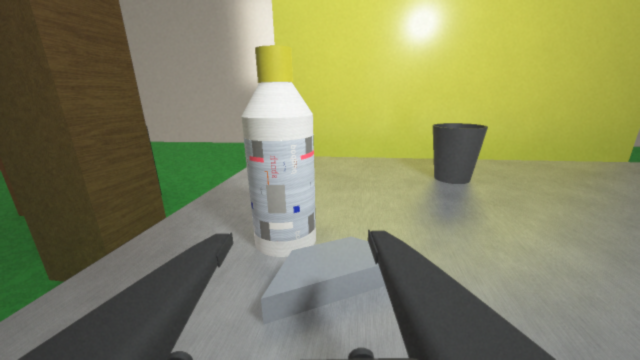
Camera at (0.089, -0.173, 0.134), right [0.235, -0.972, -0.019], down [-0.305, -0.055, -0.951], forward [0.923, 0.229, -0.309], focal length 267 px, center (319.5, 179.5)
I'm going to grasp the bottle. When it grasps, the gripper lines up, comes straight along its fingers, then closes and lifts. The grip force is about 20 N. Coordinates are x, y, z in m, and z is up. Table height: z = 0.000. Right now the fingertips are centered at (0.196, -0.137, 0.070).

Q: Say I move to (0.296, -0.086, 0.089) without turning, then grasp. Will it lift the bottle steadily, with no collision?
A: Yes
